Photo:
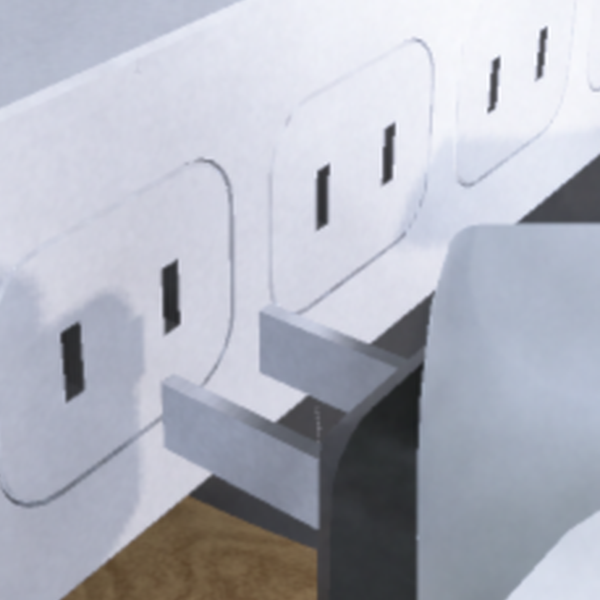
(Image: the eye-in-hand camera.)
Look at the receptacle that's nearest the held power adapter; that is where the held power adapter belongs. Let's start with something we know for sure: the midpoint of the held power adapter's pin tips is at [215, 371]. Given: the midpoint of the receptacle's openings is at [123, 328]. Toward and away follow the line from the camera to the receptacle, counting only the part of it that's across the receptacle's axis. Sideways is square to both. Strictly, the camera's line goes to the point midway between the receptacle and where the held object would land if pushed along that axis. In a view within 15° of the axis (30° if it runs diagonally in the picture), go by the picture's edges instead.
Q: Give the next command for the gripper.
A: It's lined up and straight, so push it straight in.
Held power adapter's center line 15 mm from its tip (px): [372, 444]
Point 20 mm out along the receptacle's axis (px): [314, 419]
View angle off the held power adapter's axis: 59°
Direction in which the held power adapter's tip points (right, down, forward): [-0.74, -0.24, 0.63]
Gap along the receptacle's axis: 10.2 mm
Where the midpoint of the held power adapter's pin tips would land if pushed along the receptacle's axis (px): [124, 328]
